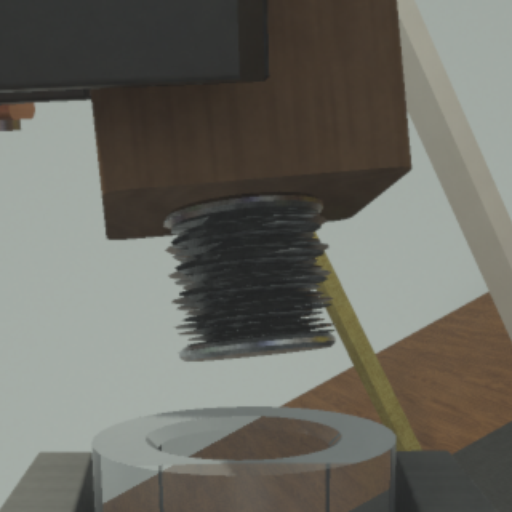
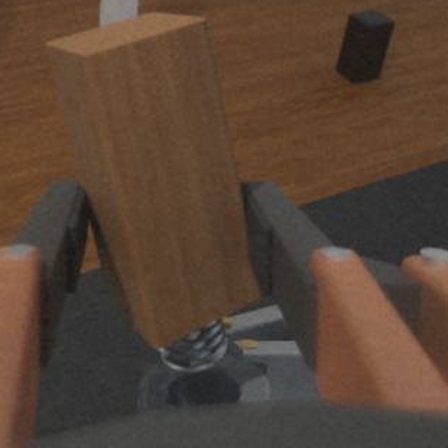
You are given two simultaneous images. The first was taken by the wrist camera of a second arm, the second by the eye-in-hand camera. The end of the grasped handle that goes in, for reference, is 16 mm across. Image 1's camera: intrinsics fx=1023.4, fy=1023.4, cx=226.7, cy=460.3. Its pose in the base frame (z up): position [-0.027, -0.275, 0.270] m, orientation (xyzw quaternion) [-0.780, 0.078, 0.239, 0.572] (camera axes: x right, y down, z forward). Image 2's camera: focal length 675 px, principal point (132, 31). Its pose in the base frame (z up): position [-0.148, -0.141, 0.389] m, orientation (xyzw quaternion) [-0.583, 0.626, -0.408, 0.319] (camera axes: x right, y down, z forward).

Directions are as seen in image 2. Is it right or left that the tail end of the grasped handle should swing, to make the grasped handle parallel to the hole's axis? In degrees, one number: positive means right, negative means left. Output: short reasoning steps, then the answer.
Leading end at (194, 350)
50 mm back along its center line: (148, 145)
If it were straight, that would be at (179, 132)
The difference has a component of 31.4 px left
At about 4.56 px/mm, that's 31.4 / 4.56 = 6.9 mm
Its tail end leans asin(6.9 / 50) = 8° that way, so its leading end points right
=> 8
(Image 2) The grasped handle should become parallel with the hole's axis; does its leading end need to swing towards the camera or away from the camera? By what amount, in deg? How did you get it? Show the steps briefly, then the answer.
If it were straight, the grasped handle would be seen about 62° from end-on
It's seen about 54° from end-on
Its tail end leans 62 - 54 = 8° towards the camera, so its leading end points away from the camera
=> 8 degrees towards
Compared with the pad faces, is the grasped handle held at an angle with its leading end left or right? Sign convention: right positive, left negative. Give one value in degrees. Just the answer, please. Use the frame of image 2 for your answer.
13
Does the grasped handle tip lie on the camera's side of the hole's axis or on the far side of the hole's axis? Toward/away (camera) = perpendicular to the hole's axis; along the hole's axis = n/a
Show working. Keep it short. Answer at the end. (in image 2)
Image 2: leading end at (194, 350), hole at (203, 387)
Image 1: leading end at (257, 354), hole at (243, 436)
Let g be the gap along the axis, d the offset away from image 2's camera, and s the offset to the right in image 2
s ≈ -1.4 mm
In image 2 it looks 7.5 mm out along the axis: 0.86 g + 0.51 d = 7.5
In image 1 it looks 1.5 mm across the axis (right is positive): 0.94 d - 0.34 s = 1.5
Solving: g = 8.1 mm, d = 1.1 mm
=> Far side
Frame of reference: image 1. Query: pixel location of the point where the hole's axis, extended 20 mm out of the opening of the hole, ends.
(240, 229)
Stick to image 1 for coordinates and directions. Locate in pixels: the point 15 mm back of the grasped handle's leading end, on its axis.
(242, 199)
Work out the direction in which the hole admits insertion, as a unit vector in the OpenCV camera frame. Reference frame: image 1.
[0.02, 0.97, 0.25]
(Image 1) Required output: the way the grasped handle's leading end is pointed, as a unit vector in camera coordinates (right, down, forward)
[0.10, 0.99, 0.07]
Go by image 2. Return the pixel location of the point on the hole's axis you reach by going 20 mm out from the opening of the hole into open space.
(197, 300)
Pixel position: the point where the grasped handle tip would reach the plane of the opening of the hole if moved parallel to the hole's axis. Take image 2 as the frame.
(197, 384)
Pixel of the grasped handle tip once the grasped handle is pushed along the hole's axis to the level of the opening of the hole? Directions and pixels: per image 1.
(258, 433)
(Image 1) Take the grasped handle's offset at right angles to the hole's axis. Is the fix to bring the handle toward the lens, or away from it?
Toward the lens, 1.0 mm.
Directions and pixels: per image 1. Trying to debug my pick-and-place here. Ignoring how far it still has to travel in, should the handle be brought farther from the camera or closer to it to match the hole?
Closer
